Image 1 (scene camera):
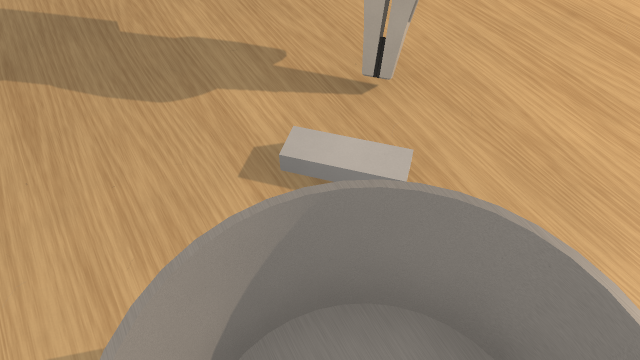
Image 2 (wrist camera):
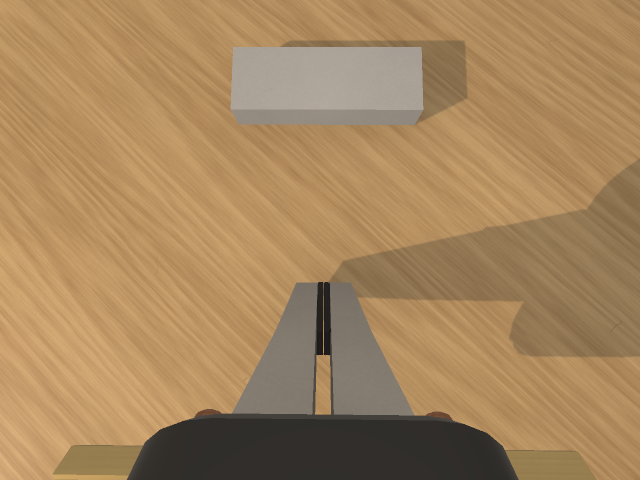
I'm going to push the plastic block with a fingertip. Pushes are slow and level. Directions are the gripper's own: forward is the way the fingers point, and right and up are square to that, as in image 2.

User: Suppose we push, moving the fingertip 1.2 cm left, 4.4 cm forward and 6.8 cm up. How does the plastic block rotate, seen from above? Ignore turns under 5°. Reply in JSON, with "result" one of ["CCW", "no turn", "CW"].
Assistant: {"result": "CW"}

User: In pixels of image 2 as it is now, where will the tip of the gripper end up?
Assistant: (292, 67)

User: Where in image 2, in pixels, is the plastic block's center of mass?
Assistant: (326, 87)

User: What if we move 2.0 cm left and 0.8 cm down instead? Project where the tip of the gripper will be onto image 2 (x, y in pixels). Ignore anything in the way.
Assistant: (264, 311)
